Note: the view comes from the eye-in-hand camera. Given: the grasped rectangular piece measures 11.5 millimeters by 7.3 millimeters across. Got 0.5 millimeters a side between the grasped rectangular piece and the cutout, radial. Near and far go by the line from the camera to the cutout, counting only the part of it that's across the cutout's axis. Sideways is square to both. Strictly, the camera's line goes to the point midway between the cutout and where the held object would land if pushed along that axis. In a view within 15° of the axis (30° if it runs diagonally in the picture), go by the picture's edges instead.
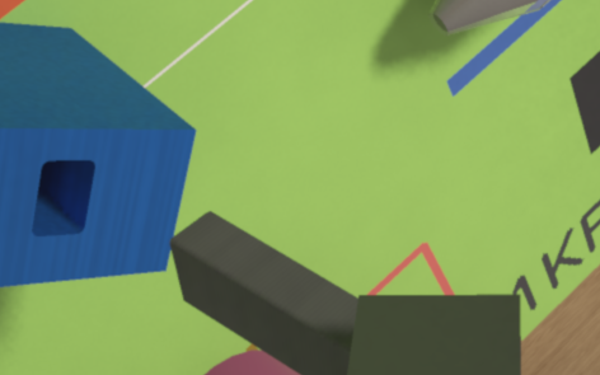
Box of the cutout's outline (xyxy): [30, 159, 96, 237]
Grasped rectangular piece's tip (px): (194, 255)

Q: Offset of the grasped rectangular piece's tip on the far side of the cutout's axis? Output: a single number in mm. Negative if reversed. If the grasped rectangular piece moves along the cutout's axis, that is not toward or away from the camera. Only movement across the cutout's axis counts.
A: -8

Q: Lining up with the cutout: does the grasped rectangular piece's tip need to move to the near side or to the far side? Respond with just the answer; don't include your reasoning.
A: Far side

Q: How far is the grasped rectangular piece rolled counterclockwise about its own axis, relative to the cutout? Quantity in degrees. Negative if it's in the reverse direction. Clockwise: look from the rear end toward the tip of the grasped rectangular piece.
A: +26

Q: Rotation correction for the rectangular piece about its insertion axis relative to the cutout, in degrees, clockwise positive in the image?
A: +26

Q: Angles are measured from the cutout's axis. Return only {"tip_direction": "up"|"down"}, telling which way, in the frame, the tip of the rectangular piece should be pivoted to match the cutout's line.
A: {"tip_direction": "up"}

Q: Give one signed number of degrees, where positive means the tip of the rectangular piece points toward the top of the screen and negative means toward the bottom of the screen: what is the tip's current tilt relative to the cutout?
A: -10
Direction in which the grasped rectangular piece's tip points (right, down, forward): [-0.82, -0.47, 0.32]

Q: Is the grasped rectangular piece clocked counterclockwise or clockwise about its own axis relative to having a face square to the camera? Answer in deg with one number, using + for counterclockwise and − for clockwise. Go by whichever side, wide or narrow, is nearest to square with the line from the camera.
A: -31

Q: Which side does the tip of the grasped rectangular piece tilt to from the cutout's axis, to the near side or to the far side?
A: Near side

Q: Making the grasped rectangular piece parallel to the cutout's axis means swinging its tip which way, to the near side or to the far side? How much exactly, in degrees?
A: 9° to the far side
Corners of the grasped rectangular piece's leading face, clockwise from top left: (169, 239), (205, 212), (217, 269), (183, 296)
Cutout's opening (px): (63, 198)

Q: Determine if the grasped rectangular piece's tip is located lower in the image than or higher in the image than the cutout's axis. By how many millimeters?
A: 7 mm higher
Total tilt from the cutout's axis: 14°
